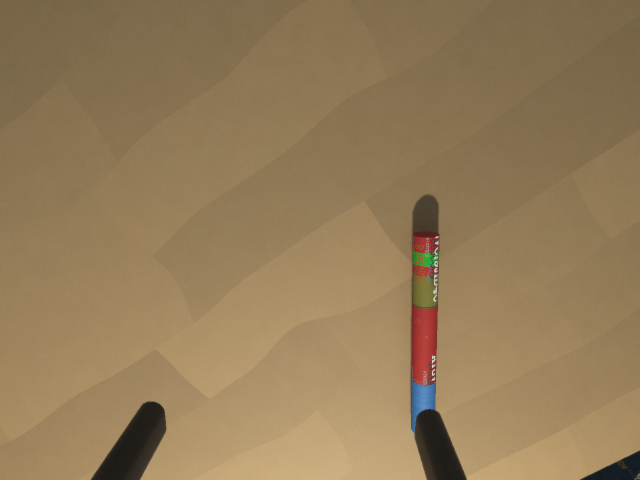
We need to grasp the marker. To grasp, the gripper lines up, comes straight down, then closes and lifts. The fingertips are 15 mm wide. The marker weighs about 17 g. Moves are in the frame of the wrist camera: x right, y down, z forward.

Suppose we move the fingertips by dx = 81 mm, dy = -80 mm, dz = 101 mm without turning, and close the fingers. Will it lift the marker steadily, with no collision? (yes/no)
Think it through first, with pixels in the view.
Open fingertips: [365, 210] and [509, 214]
Their height above the table: 8 mm
Way in: clear.
Between the pads: nothing. They close 6 mm to the side of it.
Answer: no

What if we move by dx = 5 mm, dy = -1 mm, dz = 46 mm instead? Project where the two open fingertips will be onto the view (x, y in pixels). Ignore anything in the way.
[214, 371] and [401, 376]
